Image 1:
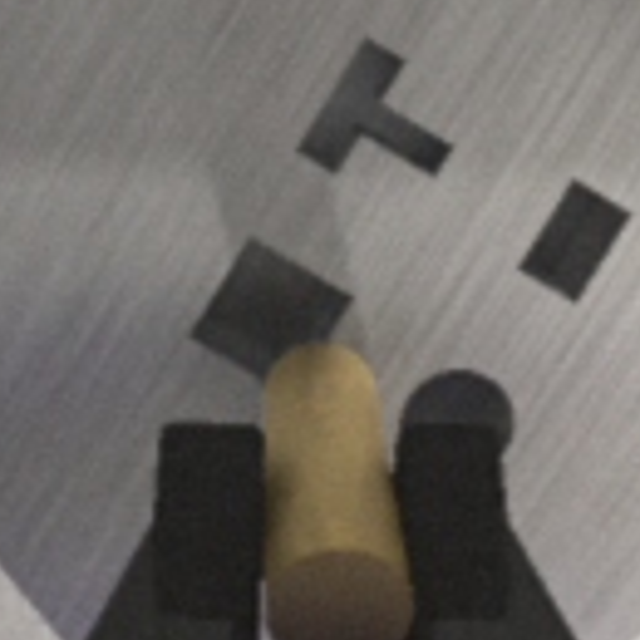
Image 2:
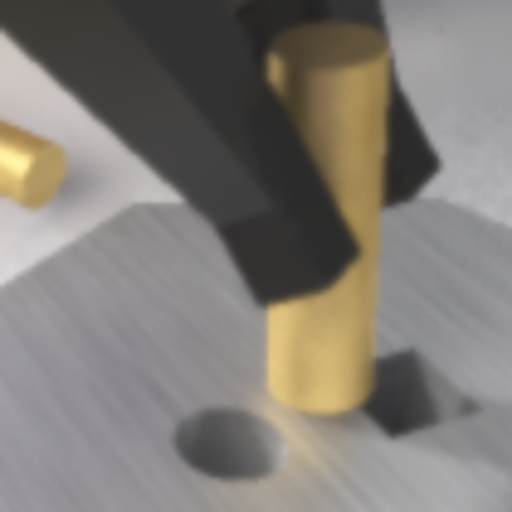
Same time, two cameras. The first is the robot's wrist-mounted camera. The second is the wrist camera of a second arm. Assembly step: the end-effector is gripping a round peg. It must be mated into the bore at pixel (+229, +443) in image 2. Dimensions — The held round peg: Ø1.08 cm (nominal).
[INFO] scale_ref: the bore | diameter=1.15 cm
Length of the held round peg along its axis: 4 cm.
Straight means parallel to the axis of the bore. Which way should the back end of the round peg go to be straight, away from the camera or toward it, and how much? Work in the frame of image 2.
Toward the camera, 1.9 degrees.
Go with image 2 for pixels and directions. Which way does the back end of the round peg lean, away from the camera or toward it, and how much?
Away from the camera, 1.9 degrees.
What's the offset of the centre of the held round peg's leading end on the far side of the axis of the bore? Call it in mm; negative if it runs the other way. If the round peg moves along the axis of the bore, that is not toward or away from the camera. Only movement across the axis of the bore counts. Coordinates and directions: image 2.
11.6
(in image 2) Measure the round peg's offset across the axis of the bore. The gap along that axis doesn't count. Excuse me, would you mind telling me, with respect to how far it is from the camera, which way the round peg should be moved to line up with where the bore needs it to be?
Nearer the camera
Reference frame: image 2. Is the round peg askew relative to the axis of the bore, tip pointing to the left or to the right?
Right
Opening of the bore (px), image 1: (457, 425)
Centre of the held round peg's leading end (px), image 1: (319, 393)
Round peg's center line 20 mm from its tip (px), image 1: (327, 488)
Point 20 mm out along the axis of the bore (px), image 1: (484, 495)
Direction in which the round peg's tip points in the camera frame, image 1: [-0.01, -0.18, 0.98]
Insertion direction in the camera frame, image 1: [0.00, -0.05, 1.00]
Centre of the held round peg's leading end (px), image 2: (320, 382)
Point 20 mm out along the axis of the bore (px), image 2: (253, 288)
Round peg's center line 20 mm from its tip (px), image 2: (324, 223)
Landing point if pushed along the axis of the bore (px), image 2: (319, 388)
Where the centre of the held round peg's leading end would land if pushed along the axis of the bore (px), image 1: (319, 390)
